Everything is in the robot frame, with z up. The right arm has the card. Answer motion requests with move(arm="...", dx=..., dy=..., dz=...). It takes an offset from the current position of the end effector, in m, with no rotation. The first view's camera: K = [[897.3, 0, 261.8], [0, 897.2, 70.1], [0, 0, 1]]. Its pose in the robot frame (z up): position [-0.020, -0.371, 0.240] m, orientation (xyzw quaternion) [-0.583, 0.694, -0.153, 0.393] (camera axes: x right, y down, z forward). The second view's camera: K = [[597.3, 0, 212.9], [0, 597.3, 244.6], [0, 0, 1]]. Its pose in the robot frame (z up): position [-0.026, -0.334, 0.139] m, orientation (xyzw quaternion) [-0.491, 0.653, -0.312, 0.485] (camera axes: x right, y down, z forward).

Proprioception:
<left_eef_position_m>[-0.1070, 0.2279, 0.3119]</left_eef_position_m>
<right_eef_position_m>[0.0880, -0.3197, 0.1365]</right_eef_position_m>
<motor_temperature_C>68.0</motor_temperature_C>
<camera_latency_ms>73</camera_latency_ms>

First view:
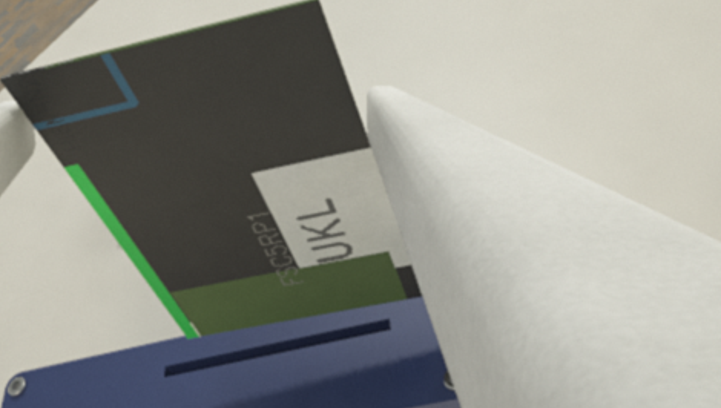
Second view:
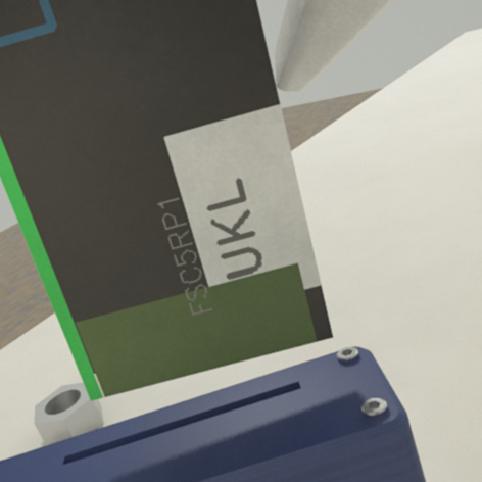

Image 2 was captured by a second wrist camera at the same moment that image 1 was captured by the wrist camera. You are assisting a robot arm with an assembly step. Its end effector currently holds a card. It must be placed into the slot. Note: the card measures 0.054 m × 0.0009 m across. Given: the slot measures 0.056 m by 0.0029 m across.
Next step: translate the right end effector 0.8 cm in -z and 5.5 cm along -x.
move(arm="right", dx=-0.0550, dy=0.0000, dz=-0.0080)
